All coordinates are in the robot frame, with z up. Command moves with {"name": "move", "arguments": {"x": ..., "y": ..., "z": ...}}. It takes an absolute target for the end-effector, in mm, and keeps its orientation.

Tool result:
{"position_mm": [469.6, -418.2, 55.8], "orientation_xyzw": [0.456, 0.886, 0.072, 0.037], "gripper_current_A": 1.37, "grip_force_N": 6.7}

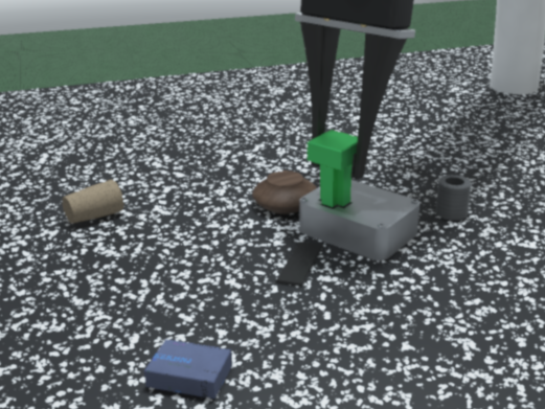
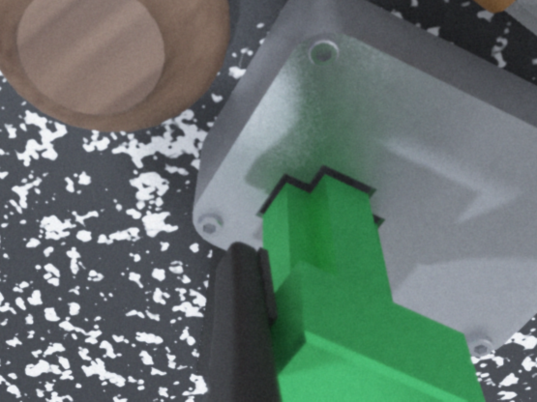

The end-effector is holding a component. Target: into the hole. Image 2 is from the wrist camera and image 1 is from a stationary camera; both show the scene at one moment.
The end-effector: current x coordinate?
469.6
